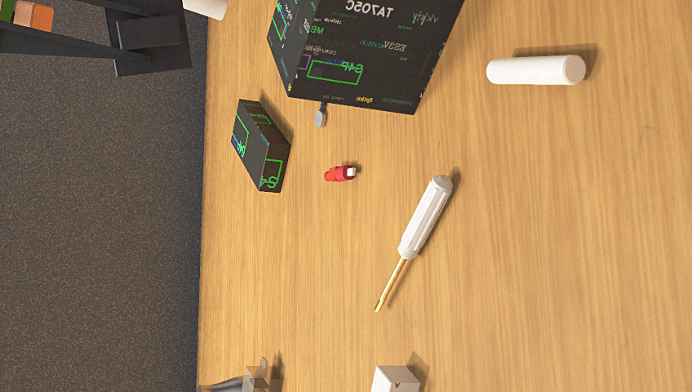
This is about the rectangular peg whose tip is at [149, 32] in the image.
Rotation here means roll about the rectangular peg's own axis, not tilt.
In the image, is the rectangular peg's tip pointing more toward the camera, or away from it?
toward

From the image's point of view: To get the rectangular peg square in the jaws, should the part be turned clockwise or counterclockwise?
clockwise

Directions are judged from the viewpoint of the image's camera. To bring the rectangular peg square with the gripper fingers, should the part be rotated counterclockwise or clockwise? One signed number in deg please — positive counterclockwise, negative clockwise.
-20

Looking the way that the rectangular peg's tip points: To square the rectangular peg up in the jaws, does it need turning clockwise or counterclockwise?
counterclockwise

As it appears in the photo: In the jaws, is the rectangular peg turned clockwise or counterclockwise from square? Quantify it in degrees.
20° counterclockwise
